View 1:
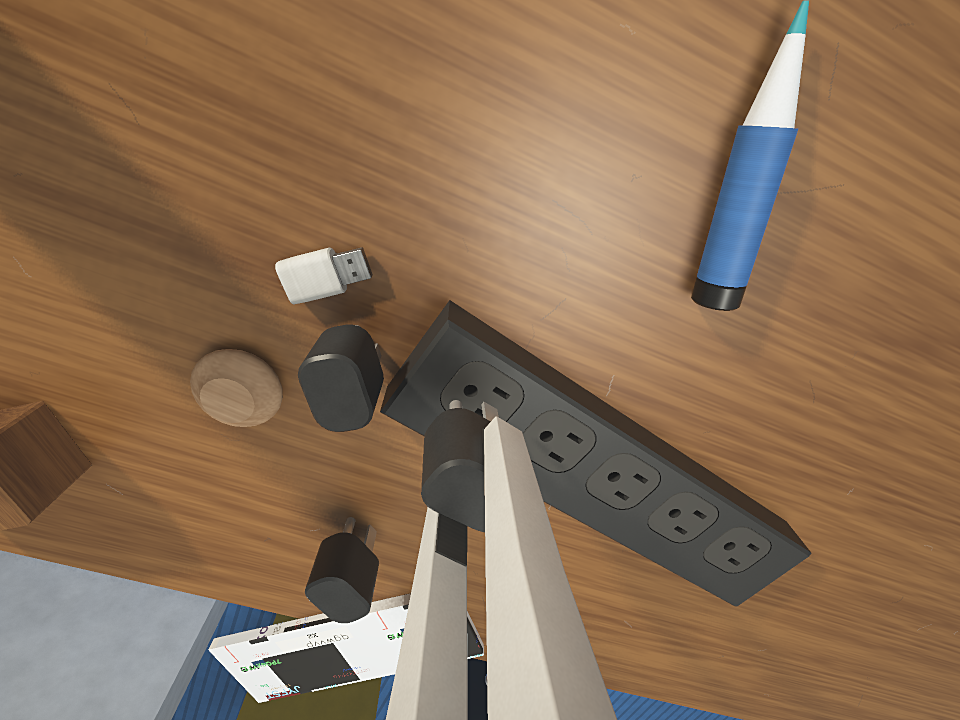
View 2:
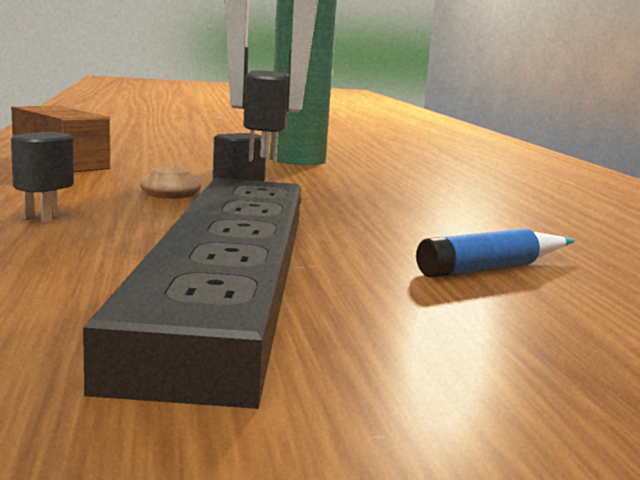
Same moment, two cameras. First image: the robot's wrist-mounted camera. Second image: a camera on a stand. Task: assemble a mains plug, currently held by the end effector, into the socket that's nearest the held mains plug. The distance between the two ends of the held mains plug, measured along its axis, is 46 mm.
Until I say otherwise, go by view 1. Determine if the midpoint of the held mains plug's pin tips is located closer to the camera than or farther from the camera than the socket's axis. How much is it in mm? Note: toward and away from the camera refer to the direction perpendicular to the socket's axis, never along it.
Closer, 4.2 mm
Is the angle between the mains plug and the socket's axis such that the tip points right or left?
Left
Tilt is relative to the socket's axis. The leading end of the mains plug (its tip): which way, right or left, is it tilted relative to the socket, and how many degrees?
Left, 3°
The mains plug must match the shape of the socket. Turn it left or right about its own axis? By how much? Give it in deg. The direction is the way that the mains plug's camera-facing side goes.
0°
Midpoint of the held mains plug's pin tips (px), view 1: (468,411)
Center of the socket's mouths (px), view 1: (482,397)
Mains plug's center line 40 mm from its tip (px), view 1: (475,486)
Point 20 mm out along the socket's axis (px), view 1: (483,425)
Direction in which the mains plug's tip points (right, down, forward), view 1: [-0.07, -0.47, 0.88]
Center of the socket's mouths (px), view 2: (261,191)
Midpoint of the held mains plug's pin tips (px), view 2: (263,159)
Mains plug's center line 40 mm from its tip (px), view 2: (267,85)
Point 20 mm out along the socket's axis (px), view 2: (262,154)
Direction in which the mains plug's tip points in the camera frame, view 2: [-0.08, 0.95, 0.31]
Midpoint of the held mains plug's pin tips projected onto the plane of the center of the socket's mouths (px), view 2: (262,189)
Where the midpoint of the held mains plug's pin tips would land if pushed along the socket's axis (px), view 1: (468,389)
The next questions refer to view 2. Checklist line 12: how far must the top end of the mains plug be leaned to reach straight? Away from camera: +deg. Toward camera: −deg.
3°
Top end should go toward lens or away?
away
